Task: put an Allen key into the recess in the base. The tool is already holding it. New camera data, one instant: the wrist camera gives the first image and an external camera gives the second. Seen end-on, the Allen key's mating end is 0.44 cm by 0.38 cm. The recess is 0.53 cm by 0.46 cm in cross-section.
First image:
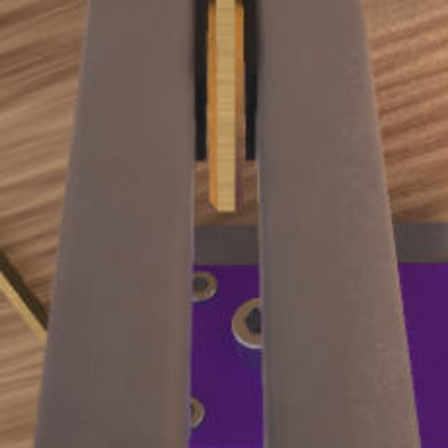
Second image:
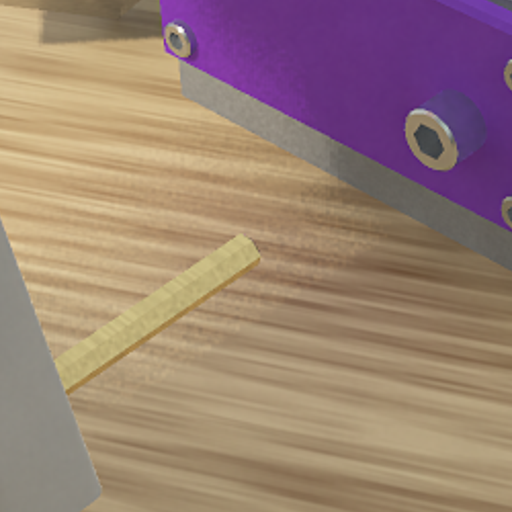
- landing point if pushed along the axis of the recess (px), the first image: [255, 339]
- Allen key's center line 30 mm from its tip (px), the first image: [225, 27]
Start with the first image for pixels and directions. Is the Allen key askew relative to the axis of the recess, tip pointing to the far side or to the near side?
near side
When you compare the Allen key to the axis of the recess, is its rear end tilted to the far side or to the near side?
far side
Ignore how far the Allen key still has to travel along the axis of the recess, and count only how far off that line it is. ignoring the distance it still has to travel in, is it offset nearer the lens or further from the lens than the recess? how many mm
nearer the lens, 3.0 mm
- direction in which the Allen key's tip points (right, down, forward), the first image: [0.00, 0.83, 0.55]
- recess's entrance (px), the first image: [261, 320]
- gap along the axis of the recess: 33.1 mm
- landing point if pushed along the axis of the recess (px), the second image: [431, 123]
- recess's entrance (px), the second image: [428, 141]
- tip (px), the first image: [226, 202]
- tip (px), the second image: [251, 247]
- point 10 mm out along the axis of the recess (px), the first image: [252, 282]
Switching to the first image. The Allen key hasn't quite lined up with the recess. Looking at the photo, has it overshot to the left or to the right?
It has overshot to the left.
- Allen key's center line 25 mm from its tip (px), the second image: [84, 361]
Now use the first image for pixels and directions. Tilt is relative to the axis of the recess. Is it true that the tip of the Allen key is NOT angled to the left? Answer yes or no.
no
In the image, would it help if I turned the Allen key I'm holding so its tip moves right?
Yes
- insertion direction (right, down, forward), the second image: [0.67, -0.49, 0.55]
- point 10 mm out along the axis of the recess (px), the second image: [377, 177]
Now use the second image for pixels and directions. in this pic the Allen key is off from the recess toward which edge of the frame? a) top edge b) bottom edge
a
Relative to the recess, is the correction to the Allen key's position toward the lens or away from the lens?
Away from the lens
